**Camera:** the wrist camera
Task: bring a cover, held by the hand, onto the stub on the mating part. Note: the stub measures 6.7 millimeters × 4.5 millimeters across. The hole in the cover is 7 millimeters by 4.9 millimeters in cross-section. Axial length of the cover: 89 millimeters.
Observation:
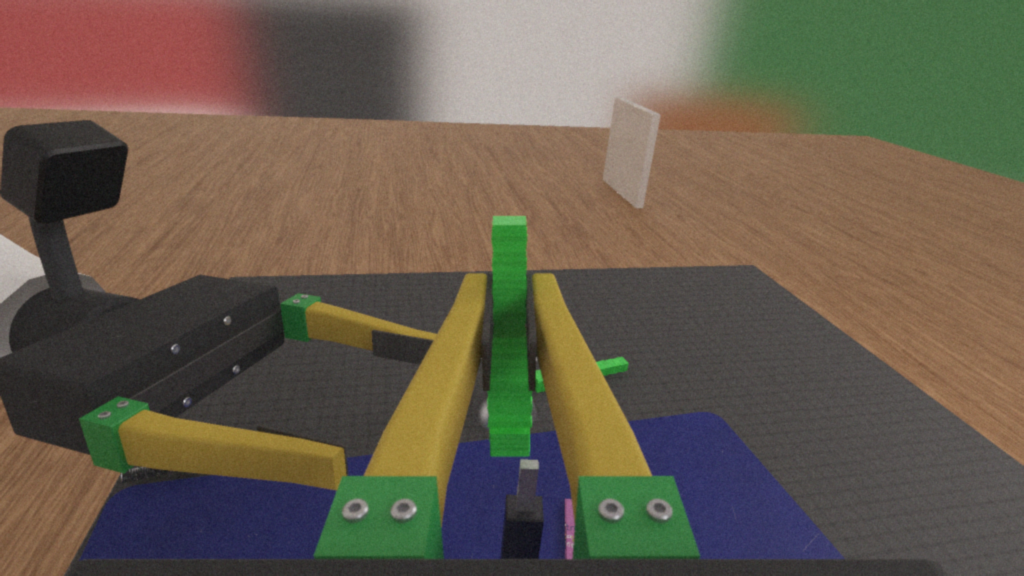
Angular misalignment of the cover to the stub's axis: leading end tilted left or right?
right

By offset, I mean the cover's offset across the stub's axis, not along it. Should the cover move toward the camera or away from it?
toward

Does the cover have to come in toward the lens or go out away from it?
in

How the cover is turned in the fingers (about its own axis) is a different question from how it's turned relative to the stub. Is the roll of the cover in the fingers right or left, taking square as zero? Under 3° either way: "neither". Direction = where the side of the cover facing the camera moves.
neither
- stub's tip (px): [529, 464]
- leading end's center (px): [509, 445]
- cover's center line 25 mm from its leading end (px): [509, 391]
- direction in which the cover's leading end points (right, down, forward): [0.00, 0.89, 0.46]
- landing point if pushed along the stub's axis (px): [508, 456]
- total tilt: 4°
